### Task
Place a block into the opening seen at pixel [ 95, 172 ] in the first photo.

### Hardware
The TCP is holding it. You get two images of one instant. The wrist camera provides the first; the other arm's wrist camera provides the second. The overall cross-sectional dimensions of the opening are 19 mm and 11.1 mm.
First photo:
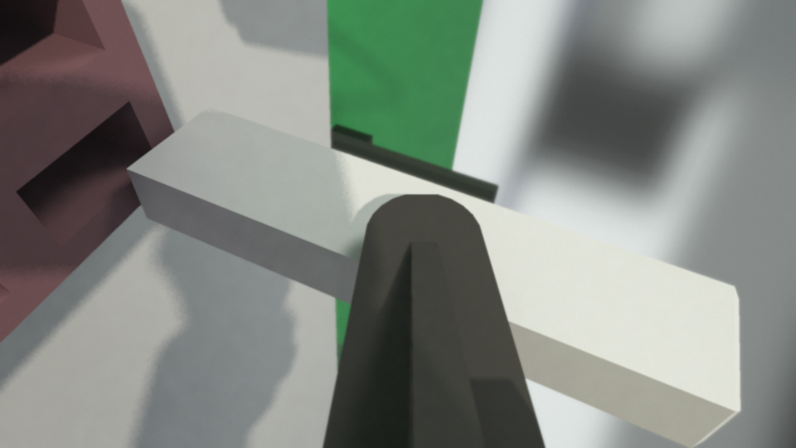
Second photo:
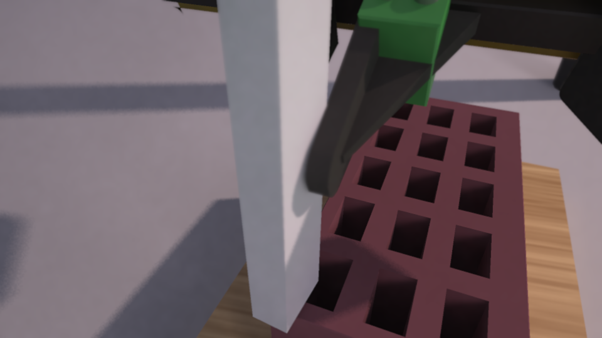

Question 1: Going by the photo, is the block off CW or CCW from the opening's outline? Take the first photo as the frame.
It's off 5° CW.

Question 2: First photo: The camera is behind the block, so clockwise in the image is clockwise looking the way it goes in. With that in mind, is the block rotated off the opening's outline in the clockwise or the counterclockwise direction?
It's rotated off in the clockwise direction.

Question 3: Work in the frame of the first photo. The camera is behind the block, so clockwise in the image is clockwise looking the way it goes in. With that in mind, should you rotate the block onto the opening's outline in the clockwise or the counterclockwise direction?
Rotate it in the counterclockwise direction.

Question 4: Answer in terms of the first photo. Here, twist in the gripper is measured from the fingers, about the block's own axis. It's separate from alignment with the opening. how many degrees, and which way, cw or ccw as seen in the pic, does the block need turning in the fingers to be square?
5° ccw

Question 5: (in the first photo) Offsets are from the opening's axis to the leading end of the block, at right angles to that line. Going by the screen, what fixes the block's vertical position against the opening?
Bring it lower

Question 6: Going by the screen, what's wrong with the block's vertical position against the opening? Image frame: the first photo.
It's high

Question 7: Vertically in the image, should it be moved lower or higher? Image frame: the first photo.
Lower

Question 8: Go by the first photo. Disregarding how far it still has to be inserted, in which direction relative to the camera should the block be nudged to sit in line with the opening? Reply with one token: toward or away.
toward

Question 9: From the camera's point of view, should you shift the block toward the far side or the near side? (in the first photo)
The near side

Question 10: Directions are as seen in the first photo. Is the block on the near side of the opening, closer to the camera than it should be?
No
